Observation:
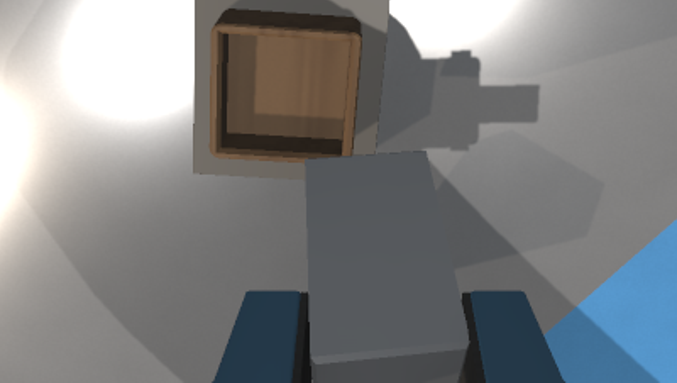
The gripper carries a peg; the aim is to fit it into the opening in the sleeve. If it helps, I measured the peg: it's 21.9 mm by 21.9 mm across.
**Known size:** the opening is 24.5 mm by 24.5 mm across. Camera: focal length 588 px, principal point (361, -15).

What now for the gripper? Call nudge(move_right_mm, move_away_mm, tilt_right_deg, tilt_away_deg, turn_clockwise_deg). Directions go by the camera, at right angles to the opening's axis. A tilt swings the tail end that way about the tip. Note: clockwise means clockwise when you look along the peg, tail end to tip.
nudge(-16.9, -14.4, -6, -20, 5)
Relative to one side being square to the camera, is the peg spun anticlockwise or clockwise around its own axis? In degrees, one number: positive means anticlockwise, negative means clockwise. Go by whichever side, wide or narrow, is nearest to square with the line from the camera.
-5.3
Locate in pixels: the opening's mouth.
(283, 97)
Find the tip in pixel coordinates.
(364, 189)
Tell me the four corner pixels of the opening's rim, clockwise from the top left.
(221, 34), (351, 43), (342, 157), (219, 149)
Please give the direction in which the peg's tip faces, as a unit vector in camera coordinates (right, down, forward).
[-0.10, -0.58, 0.81]
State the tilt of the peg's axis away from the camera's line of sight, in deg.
55.1 degrees
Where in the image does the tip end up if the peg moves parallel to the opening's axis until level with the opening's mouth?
(363, 168)
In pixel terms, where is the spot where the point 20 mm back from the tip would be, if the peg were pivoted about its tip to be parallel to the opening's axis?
(367, 264)
